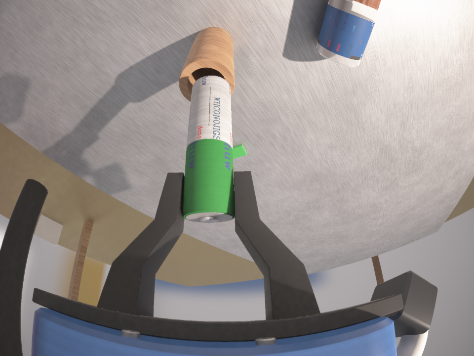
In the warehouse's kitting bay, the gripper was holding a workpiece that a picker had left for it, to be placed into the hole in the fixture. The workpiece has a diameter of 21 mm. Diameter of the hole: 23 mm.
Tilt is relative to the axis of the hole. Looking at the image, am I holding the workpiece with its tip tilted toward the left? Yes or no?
Yes
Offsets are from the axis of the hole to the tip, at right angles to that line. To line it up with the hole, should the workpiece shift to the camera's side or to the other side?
the other side
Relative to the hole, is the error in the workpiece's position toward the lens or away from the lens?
Toward the lens
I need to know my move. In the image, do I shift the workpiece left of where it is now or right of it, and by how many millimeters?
Left of it, 3 mm
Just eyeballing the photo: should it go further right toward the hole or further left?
It should go further left.
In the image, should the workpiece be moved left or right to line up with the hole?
Left
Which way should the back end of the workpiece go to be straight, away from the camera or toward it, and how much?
Toward the camera, 13.3 degrees.
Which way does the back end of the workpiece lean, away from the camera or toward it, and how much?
Away from the camera, 13.3 degrees.
